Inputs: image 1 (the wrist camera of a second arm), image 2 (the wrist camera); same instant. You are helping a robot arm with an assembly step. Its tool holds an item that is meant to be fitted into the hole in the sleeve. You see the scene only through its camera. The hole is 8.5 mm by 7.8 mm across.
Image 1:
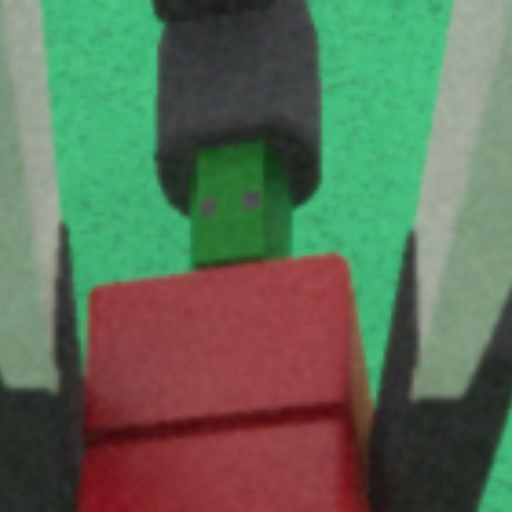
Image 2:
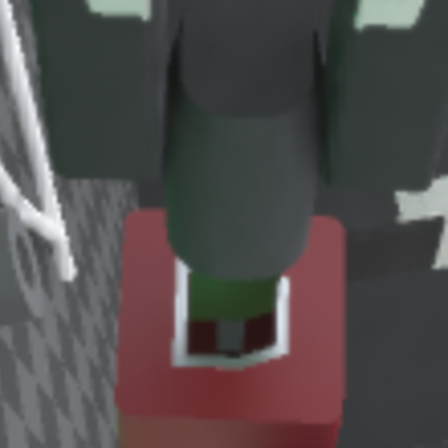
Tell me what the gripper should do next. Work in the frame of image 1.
It's lined up and straight, so guide it straight in.
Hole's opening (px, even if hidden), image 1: (237, 352)
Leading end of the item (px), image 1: (237, 291)
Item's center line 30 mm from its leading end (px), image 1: (239, 15)
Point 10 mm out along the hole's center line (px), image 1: (238, 252)
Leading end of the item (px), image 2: (233, 279)
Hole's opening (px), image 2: (231, 313)
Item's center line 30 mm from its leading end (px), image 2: (247, 58)
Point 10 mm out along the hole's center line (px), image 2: (235, 255)
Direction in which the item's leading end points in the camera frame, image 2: [-0.03, 0.35, 0.94]
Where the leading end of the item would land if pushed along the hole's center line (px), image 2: (231, 313)
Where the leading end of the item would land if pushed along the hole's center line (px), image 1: (237, 352)
